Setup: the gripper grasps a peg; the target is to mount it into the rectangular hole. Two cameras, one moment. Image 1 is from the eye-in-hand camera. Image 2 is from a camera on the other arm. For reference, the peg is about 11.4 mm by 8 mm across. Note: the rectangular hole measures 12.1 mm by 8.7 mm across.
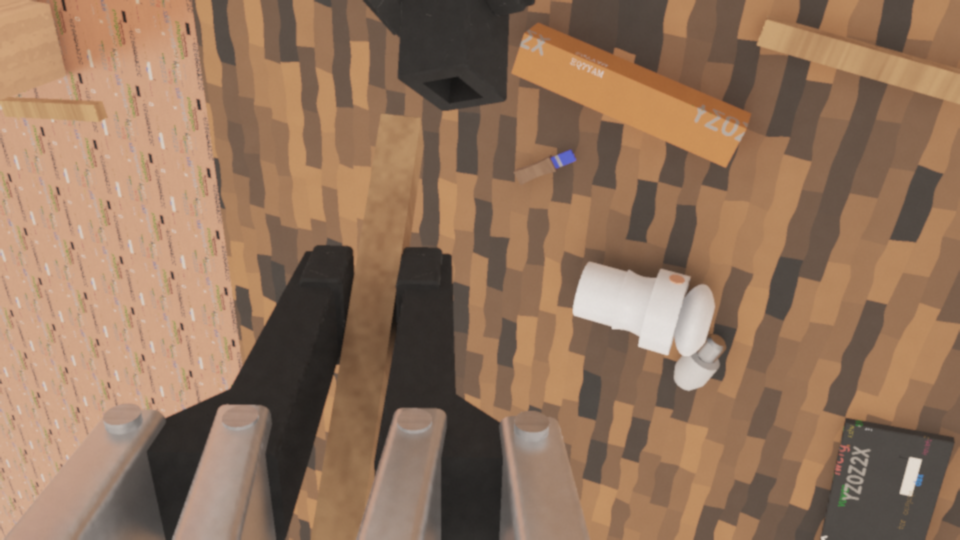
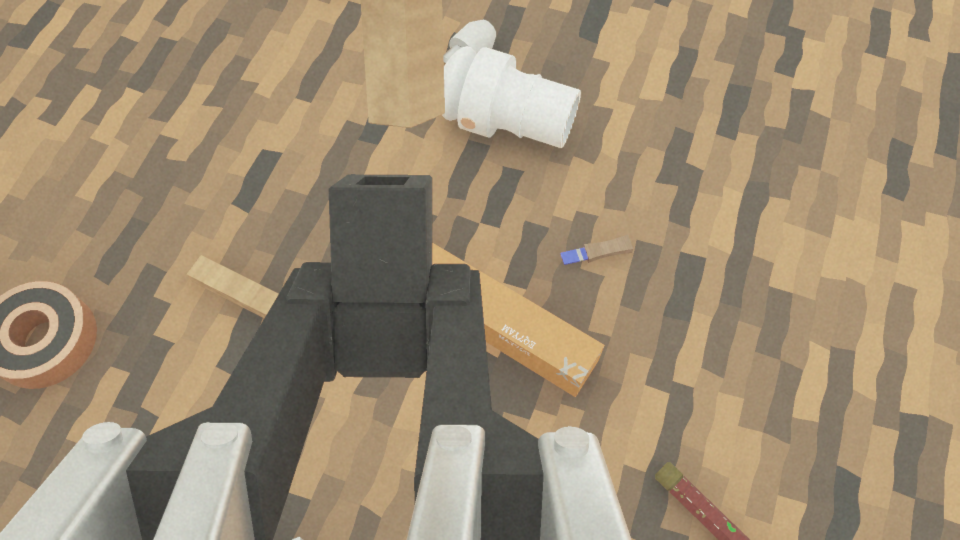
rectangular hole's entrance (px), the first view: [453, 90]
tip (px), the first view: [403, 129]
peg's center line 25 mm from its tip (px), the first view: [386, 241]
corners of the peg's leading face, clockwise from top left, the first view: [381, 113], [421, 116], [423, 145], [386, 141]
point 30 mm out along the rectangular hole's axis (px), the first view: [447, 224]
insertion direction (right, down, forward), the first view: [0.04, -0.98, 0.18]
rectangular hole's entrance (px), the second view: [383, 180]
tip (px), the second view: [407, 118]
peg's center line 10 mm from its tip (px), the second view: [404, 58]
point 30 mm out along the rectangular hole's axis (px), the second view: [380, 10]
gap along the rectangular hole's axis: 11.8 mm
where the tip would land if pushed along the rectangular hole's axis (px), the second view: [408, 188]
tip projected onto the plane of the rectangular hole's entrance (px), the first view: [406, 75]
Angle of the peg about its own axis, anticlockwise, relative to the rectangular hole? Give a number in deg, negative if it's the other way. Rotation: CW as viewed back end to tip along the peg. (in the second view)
-27.1
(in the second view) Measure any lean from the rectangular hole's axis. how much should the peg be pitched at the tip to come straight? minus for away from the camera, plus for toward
+10.2°
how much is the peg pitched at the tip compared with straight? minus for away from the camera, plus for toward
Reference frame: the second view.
-10.2°
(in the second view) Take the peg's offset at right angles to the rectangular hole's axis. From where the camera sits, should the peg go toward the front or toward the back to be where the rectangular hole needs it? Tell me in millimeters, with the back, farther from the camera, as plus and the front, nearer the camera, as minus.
+10.9 mm
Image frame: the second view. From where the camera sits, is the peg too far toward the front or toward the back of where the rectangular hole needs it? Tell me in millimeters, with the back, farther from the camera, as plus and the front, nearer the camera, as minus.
-10.9 mm
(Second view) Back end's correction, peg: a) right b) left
a
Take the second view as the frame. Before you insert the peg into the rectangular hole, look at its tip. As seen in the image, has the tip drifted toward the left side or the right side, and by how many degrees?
The right side, 2.1 degrees
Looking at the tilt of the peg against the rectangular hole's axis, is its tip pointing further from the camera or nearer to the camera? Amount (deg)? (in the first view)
9.4° further
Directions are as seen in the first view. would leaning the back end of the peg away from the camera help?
yes
